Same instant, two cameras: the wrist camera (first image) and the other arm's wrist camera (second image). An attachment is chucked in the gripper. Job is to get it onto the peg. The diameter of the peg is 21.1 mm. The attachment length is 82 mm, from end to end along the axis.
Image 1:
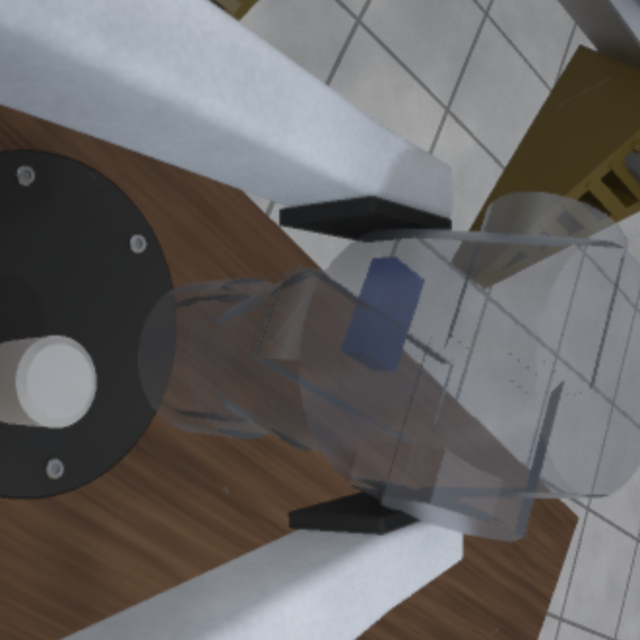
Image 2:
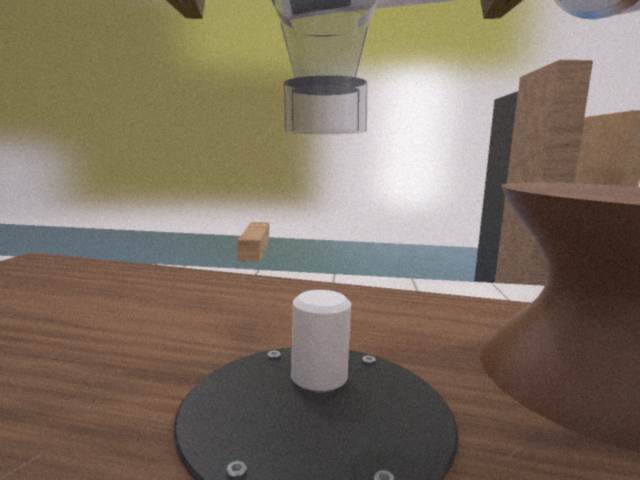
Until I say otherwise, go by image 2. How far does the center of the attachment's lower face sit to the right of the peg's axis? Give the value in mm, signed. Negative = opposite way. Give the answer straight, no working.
-0.8
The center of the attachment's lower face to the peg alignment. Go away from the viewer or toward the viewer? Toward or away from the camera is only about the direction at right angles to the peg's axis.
away
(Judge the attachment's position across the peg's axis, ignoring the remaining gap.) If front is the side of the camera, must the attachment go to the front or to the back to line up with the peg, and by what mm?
To the back, 4.6 mm.
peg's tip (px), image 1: (60, 381)
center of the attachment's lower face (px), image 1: (200, 357)
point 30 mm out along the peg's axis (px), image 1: (118, 380)
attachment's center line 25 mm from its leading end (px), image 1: (288, 359)
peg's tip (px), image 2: (322, 297)
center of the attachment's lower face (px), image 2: (325, 132)
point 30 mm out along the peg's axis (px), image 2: (325, 215)
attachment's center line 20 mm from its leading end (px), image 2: (325, 67)
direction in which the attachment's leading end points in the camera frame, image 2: [0.01, 0.98, 0.18]
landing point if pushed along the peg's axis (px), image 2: (319, 301)
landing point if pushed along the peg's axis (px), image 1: (69, 363)
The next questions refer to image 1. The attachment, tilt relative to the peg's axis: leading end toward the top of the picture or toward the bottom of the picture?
up
